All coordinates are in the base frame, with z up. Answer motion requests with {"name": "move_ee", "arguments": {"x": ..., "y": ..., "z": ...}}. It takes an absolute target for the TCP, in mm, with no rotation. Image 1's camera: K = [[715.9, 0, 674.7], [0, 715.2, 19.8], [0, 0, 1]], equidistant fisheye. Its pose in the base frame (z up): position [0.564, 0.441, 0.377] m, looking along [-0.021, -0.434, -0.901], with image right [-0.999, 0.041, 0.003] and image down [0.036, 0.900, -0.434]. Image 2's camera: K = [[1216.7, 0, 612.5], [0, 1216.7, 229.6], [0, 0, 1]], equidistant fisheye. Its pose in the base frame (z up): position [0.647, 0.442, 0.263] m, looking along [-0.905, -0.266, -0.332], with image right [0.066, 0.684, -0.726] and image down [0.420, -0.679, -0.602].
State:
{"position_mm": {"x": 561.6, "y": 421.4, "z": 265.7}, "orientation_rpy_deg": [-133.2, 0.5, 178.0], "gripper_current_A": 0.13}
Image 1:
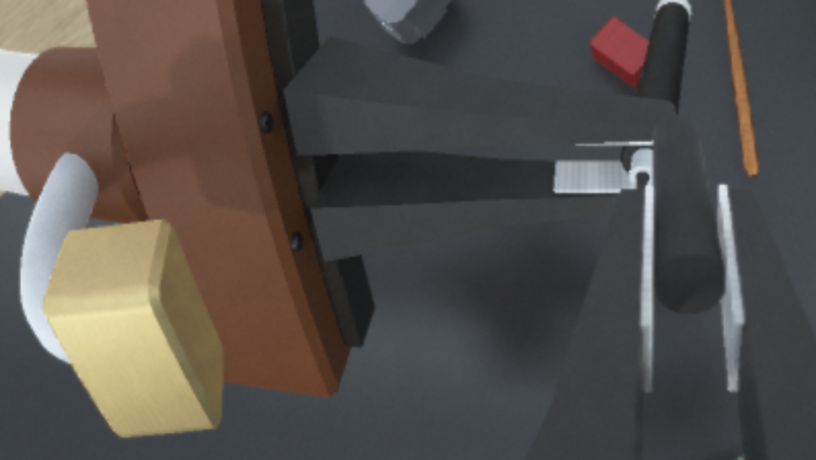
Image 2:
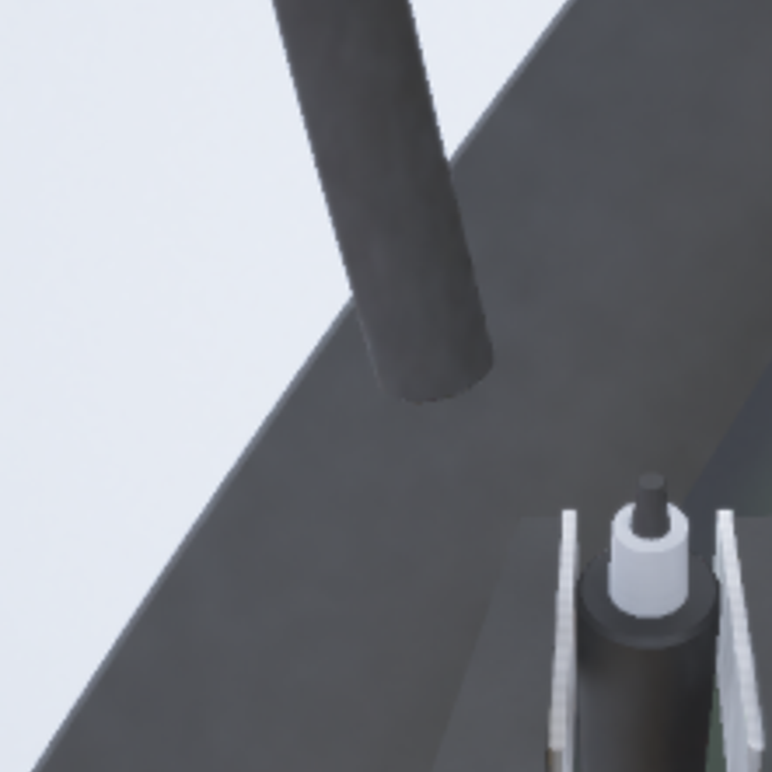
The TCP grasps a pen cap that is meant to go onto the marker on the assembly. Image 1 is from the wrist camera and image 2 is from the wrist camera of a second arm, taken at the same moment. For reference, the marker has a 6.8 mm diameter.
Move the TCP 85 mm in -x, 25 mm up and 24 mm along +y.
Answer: {"name": "move_ee", "arguments": {"x": 476.6, "y": 445.4, "z": 290.7}}
